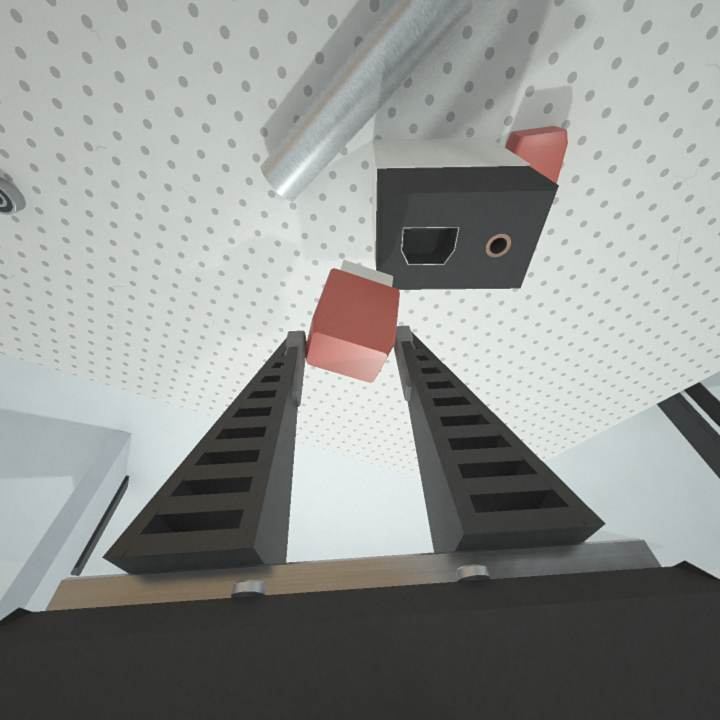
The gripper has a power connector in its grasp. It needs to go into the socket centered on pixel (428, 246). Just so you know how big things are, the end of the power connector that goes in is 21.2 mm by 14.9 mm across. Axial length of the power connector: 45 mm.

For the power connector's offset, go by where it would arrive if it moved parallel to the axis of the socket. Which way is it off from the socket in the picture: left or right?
Left
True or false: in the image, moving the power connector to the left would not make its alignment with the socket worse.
False
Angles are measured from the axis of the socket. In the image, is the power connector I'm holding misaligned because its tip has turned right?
Yes
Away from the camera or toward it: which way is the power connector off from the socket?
away
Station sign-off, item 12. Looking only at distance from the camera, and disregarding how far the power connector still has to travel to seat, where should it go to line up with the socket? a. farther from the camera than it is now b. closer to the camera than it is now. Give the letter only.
b
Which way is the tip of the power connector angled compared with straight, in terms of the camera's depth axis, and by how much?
Toward the camera, 2°
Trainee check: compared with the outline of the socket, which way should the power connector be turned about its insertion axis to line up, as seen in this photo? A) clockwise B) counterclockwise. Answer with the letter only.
B
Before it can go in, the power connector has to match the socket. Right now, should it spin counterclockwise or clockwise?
counterclockwise
